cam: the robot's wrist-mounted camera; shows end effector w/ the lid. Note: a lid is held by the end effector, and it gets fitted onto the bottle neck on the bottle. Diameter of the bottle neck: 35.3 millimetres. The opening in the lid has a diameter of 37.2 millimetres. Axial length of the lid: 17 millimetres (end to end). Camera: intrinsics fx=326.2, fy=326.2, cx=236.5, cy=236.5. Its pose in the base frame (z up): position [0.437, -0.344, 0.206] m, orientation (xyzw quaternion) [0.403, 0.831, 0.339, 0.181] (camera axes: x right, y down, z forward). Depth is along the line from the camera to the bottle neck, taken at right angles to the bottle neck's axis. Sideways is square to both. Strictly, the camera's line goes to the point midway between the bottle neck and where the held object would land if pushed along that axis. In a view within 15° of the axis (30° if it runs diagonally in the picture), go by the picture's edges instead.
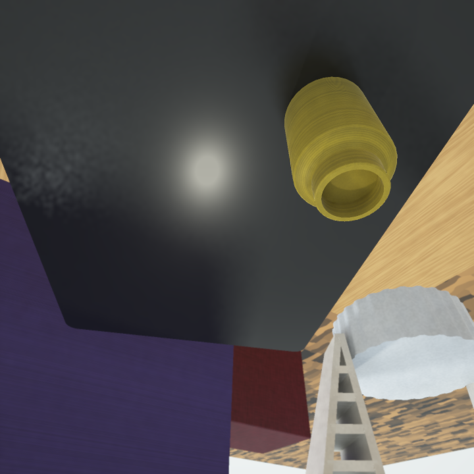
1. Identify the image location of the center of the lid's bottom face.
(395, 325)
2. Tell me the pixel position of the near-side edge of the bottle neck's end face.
(342, 168)
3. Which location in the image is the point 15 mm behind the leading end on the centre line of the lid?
(410, 366)
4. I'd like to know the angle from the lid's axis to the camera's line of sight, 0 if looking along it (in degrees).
60°
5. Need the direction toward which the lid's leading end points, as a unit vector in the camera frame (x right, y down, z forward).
[0.05, -0.67, 0.74]
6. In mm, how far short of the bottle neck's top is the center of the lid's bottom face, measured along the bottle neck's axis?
66.2 mm
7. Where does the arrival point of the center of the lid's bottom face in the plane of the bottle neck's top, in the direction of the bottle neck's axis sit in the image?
(353, 204)
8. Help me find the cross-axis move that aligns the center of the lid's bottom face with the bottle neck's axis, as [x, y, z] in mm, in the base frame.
[-3.2, -4.9, 0.0]
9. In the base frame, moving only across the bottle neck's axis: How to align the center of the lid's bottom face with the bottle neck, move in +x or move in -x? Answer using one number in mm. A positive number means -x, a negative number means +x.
+3.2
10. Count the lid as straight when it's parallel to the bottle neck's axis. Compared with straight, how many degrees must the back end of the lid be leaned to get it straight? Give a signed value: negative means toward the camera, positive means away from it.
+3°
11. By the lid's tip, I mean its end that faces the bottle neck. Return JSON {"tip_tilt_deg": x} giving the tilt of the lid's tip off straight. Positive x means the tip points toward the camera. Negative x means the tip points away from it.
{"tip_tilt_deg": -3}
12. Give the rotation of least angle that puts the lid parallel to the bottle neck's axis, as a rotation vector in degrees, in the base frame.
[-3, 2, 0]
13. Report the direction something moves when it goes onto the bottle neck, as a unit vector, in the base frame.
[0.00, 0.00, -1.00]
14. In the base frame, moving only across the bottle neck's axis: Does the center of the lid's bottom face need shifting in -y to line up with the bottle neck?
Yes
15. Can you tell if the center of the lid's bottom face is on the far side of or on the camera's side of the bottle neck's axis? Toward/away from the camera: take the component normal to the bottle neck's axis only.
Far side
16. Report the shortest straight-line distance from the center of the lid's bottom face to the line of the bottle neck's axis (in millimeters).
5.8 mm
